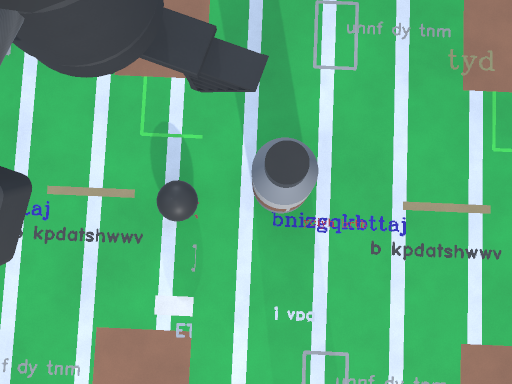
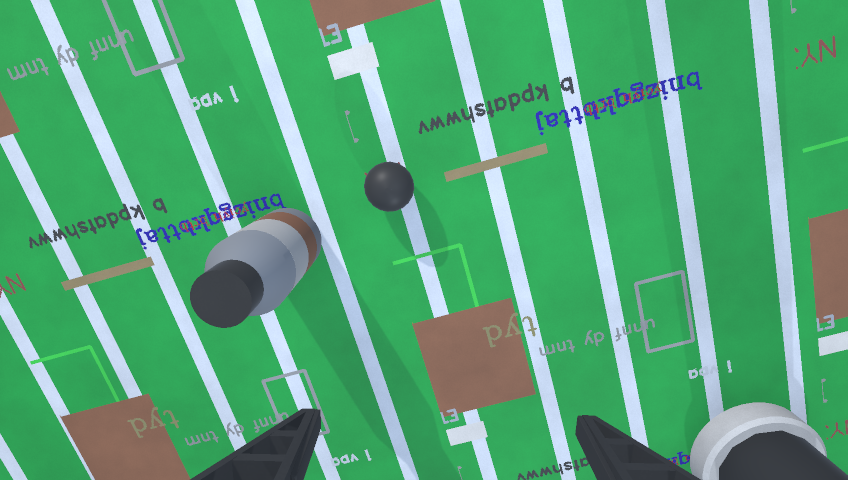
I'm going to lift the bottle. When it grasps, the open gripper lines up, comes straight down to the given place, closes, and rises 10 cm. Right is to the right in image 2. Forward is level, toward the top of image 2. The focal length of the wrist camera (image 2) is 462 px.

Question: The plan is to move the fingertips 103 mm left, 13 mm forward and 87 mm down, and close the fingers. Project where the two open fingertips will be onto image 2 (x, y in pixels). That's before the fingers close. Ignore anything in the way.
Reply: [149, 285] and [313, 289]

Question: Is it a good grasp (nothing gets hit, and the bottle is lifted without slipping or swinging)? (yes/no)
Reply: yes

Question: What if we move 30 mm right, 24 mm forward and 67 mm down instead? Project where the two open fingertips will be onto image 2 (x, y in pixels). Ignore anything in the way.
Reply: [419, 276] and [600, 281]

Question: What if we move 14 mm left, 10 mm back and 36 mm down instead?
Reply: [307, 383] and [510, 388]

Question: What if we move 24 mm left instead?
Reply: [245, 418] and [500, 424]

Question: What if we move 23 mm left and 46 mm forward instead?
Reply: [232, 281] and [508, 288]

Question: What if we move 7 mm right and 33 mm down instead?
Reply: [356, 365] and [566, 370]

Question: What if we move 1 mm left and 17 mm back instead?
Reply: [320, 463] and [568, 469]

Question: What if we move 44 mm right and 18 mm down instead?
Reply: [457, 386] and [684, 392]
